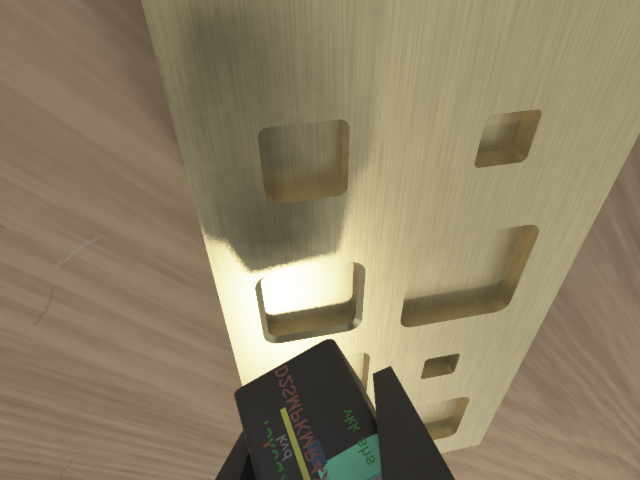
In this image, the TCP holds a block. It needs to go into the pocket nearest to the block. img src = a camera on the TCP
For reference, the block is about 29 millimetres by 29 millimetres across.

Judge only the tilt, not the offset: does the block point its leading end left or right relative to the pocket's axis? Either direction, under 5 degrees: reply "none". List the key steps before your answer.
Leading end at (301, 386)
20 mm back along its center line: (329, 456)
If it were straight, that would be at (315, 460)
The difference has a component of 14.8 px right
At about 4.18 px/mm, that's 14.8 / 4.18 = 3.5 mm
Its rear end leans asin(3.5 / 20) = 10° that way, so its leading end points left
So: Left
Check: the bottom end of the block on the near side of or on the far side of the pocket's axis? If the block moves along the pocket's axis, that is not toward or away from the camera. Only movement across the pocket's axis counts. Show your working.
Leading end at (301, 386), pocket at (312, 305)
Gap along the axis ≈ 29.1 mm
Pushed straight in, it lands at (286, 305)
Its miss has a component of 6.0 px to the near side
Scale that way ≈ 1.98 px/mm
Offset = 6.0 / 1.98 = 3.0 mm
So: Near side
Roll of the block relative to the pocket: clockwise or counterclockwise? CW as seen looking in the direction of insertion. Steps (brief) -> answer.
Across its leading end, its midline runs from (255, 412) to (347, 359)
Matched to the pocket, that would run from (249, 404) to (349, 368)
So it's rolled about 19° counterclockwise
So: Counterclockwise
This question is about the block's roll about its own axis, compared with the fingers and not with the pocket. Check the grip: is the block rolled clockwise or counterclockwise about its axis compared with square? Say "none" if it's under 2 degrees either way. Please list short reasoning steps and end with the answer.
Across its leading end, its midline runs from (255, 412) to (347, 359)
Square in the fingers, that would run from (257, 414) to (345, 357)
So it's rolled about 6° clockwise
So: Clockwise
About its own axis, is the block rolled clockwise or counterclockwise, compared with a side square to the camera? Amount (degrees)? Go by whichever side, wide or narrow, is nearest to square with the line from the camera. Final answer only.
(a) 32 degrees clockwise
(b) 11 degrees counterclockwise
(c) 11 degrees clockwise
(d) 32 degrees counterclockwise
b
